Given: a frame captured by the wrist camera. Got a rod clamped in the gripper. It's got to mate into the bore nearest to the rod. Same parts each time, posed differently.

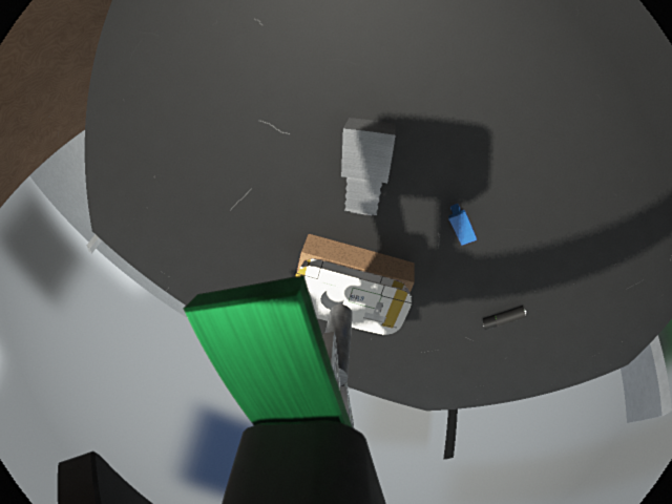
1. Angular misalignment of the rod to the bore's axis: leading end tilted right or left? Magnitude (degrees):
Right, 1°
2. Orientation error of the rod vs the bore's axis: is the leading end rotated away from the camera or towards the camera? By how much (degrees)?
0°
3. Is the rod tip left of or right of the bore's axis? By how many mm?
Right, 6.9 mm
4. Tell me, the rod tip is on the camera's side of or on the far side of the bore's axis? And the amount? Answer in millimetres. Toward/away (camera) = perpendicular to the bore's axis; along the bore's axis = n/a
Camera's side, 7.9 mm
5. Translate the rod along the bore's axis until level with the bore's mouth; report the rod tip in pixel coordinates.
[343, 292]
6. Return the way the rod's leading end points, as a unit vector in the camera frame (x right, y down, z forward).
[0.09, -0.31, 0.94]
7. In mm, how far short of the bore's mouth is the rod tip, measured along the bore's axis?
28.2 mm

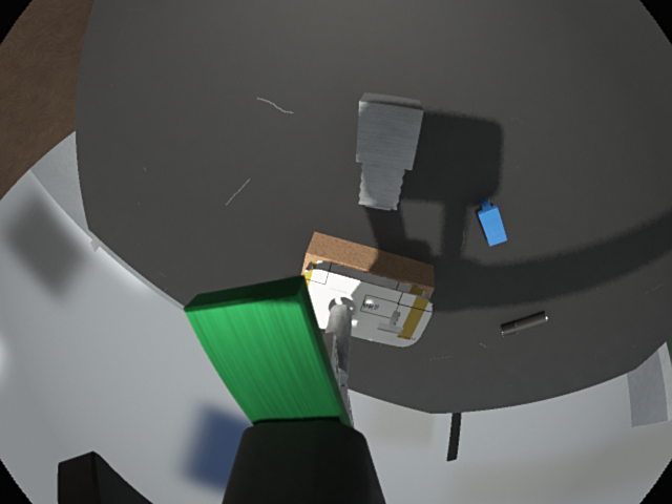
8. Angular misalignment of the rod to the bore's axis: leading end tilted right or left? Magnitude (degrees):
0°
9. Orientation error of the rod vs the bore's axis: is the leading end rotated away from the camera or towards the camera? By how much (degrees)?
0°
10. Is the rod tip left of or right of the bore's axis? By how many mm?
0.0 mm
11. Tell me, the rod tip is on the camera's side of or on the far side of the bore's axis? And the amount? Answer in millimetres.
0.0 mm
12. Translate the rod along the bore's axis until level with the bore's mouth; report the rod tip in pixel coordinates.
[341, 309]
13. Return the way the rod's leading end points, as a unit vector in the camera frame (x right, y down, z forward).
[0.09, -0.31, 0.94]
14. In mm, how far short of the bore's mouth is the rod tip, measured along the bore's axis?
5.4 mm

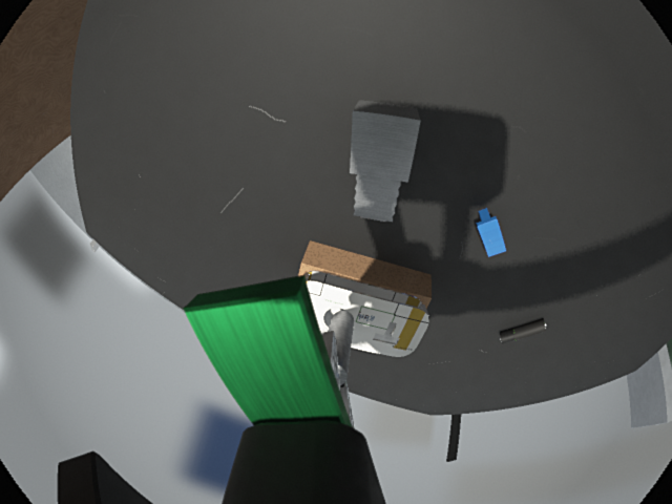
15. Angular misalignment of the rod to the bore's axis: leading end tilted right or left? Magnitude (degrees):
Right, 2°
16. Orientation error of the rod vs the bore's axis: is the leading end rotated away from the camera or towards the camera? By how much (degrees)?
Away, 6°
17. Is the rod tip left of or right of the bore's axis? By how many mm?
Right, 3.5 mm
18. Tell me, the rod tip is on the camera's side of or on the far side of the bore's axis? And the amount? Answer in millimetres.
Camera's side, 0.9 mm
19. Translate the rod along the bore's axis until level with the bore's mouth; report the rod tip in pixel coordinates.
[343, 319]
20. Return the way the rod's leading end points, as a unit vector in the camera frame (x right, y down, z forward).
[0.12, -0.20, 0.97]
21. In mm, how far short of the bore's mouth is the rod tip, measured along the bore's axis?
0.9 mm

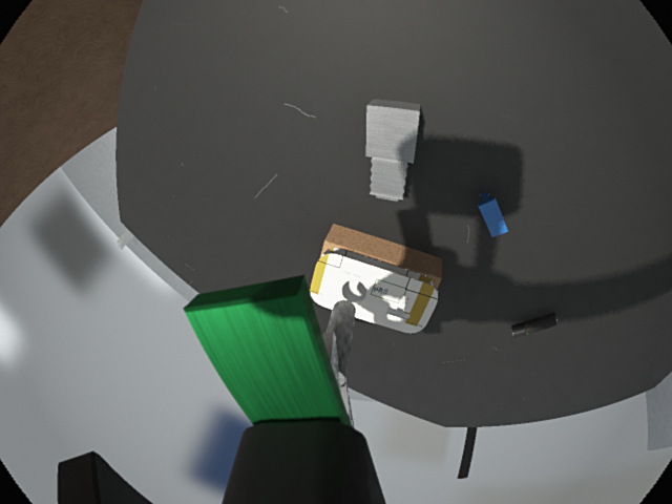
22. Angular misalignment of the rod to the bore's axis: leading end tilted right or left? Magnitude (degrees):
Left, 5°
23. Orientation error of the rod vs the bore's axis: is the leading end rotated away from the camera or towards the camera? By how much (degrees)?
Towards, 6°
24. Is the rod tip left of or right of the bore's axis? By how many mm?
Left, 1.9 mm
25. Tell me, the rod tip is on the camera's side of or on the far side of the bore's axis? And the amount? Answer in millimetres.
Far side, 1.5 mm
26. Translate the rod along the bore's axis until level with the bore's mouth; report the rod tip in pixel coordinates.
[350, 293]
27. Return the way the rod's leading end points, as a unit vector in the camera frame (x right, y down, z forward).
[0.15, -0.39, 0.91]
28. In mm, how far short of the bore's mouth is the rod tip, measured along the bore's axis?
23.3 mm

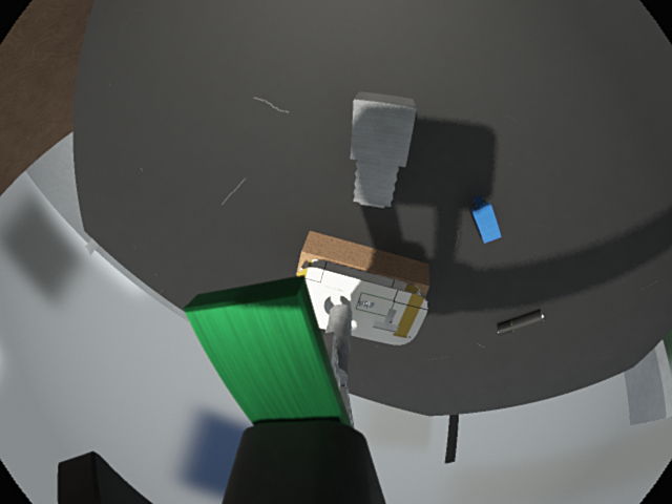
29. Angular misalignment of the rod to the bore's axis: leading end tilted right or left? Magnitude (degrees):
Right, 1°
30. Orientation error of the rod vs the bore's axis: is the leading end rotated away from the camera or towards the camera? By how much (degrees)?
Towards, 1°
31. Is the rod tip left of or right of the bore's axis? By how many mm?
Right, 2.8 mm
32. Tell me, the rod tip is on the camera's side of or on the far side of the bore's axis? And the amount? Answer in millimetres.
Far side, 0.8 mm
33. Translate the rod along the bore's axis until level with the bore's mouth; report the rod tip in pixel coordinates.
[341, 308]
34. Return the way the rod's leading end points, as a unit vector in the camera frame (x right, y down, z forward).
[0.09, -0.31, 0.94]
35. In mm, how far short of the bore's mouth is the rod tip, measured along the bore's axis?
5.7 mm

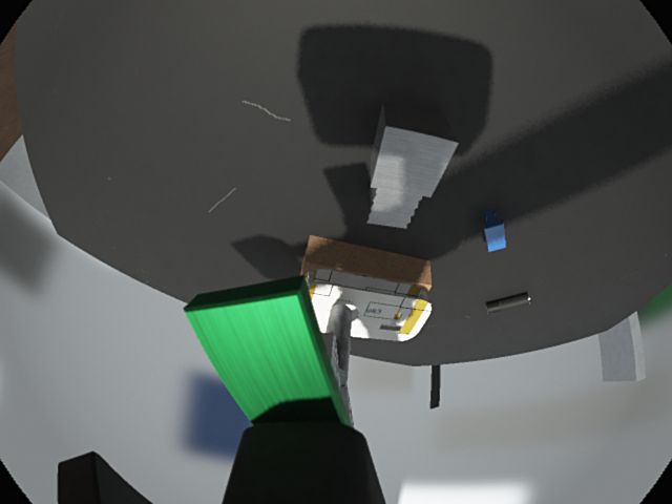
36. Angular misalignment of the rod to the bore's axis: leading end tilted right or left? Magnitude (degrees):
Right, 7°
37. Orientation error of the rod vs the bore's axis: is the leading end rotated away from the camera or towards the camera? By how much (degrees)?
Away, 12°
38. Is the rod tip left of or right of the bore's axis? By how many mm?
Left, 2.7 mm
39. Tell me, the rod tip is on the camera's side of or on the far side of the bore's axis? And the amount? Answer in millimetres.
Camera's side, 6.4 mm
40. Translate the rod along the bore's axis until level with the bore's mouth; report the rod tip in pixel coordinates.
[340, 308]
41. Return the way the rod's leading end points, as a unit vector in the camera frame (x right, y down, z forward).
[0.09, -0.31, 0.94]
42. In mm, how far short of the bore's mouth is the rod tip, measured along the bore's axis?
4.5 mm

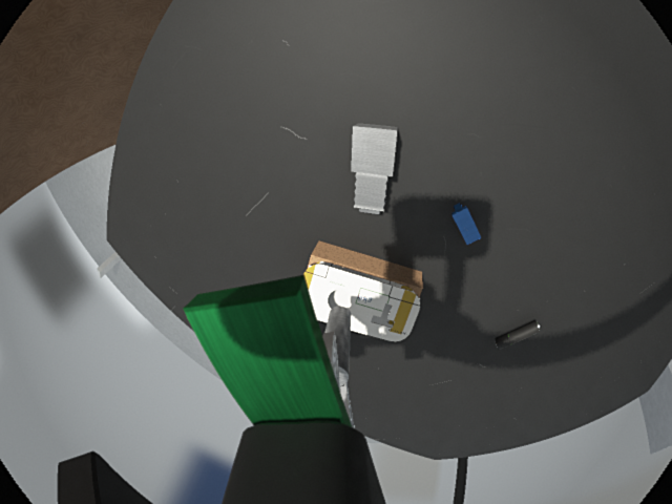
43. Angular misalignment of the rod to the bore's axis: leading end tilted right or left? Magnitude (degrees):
Left, 6°
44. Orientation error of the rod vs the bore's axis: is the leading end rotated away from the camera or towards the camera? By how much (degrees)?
Towards, 10°
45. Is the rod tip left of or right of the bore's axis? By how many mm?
Right, 3.4 mm
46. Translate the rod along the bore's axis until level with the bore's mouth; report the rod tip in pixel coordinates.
[344, 302]
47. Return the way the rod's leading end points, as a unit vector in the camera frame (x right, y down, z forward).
[0.08, -0.28, 0.96]
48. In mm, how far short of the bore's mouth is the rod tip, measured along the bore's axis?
26.1 mm

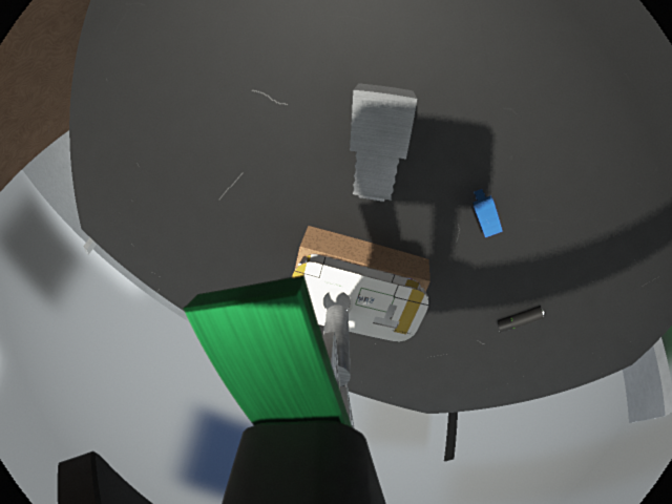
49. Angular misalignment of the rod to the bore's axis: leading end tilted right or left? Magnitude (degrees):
Left, 2°
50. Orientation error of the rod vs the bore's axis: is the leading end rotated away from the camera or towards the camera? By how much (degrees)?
Away, 1°
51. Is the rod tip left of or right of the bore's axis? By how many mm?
Right, 1.3 mm
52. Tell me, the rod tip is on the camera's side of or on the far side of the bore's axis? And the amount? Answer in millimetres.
Far side, 5.4 mm
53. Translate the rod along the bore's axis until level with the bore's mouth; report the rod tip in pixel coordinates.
[337, 310]
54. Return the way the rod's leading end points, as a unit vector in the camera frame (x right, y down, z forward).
[0.03, -0.29, 0.96]
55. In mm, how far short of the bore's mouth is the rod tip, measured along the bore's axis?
4.5 mm
